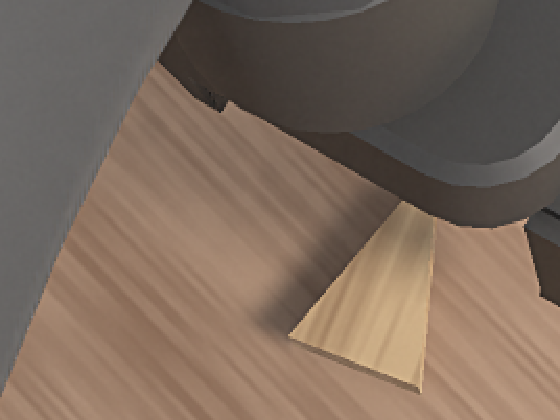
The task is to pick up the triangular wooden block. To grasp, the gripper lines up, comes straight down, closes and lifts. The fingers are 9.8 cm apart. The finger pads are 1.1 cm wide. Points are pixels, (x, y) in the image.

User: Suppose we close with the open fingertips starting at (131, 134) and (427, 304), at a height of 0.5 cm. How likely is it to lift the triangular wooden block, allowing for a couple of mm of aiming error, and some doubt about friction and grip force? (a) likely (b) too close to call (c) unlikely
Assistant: c
